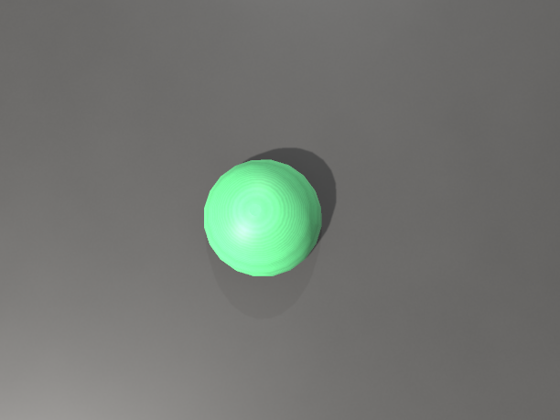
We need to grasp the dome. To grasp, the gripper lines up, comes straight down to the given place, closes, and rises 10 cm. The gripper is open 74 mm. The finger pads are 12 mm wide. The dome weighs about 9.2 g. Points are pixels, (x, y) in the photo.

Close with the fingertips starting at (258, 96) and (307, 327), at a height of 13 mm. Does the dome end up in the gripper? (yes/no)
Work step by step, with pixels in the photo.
Way in: clear.
The fingers overlap it by 6 mm from their tips.
They meet a corner or a slope.
That's too steep for friction to hold.
Answer: no
